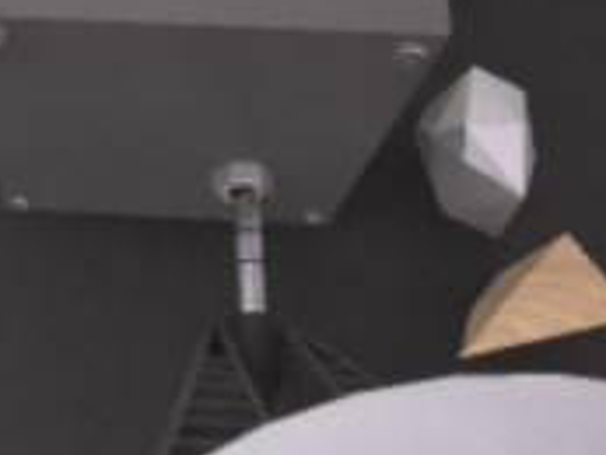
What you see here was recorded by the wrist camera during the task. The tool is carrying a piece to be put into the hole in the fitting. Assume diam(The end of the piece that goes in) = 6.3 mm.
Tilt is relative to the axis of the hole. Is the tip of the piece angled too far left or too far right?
Too far left
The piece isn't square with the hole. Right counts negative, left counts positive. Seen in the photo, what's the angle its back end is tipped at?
-3°
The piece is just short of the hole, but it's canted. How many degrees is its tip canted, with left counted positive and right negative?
+3°
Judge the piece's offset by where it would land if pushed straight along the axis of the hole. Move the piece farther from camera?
Yes
